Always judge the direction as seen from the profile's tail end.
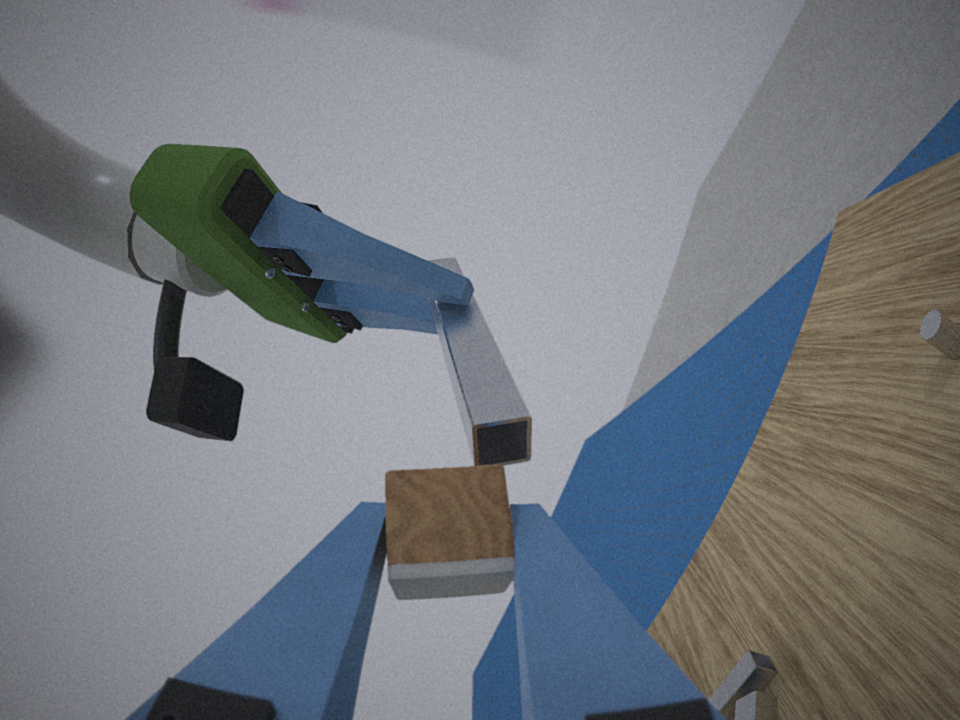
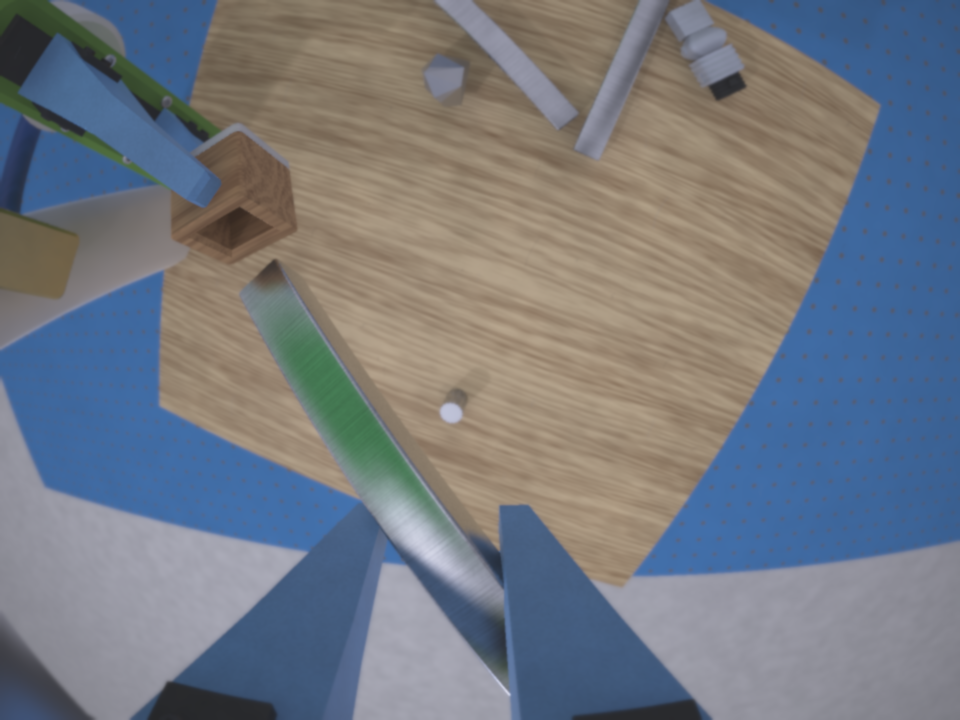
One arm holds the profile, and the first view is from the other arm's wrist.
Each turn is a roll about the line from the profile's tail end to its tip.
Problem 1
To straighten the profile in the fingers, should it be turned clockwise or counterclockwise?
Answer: Clockwise
